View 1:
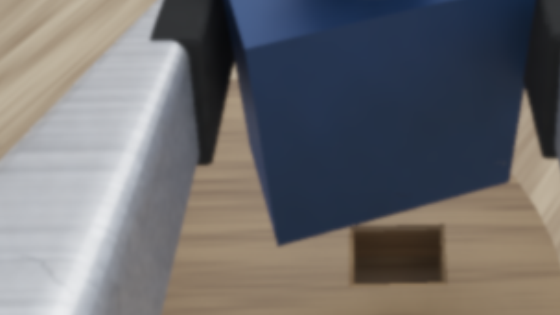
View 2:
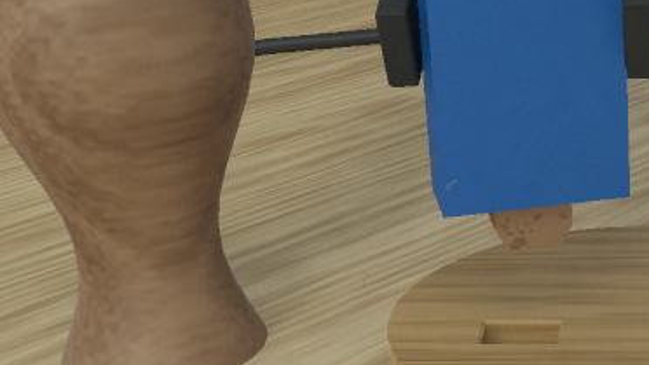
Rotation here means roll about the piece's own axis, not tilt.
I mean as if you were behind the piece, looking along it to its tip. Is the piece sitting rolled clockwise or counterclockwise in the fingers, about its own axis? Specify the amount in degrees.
Counterclockwise, 16°
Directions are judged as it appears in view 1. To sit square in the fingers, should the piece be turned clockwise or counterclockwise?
Clockwise
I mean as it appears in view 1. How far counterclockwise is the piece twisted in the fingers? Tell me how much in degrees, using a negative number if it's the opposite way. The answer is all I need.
16
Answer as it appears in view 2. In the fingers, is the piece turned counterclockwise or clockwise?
Counterclockwise
